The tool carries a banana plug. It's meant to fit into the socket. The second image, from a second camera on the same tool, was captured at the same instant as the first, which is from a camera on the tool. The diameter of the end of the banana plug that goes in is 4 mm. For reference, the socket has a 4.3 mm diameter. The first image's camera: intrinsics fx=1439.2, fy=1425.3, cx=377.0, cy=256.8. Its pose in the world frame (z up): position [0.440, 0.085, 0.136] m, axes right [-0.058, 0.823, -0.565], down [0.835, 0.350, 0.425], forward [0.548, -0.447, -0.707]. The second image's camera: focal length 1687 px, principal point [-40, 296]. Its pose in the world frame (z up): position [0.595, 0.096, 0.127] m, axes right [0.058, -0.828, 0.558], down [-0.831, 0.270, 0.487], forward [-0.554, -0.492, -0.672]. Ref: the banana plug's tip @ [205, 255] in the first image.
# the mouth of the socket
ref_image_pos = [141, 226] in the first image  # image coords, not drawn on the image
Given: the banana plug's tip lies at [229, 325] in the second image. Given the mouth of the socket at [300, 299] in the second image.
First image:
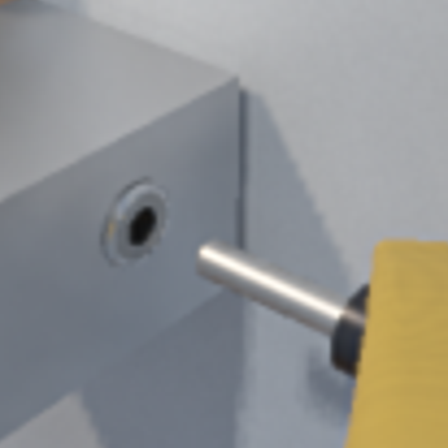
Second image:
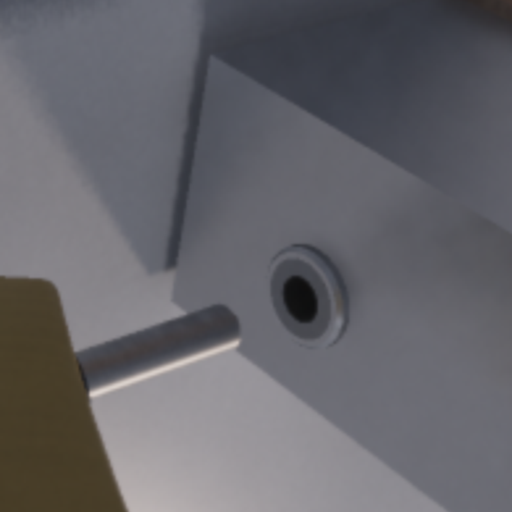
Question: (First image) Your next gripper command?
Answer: It's lined up and straight, so push it straight in.
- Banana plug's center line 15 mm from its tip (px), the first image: [331, 314]
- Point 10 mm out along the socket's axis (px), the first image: [220, 262]
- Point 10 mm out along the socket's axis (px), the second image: [212, 331]
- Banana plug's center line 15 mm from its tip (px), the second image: [86, 375]
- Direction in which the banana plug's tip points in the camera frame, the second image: [0.83, -0.25, 0.50]
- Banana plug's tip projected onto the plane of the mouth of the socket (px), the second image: [300, 299]
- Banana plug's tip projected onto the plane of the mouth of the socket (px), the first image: [141, 226]
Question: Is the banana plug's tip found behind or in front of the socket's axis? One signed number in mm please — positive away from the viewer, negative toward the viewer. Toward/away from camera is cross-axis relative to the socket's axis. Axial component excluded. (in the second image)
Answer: 0.0
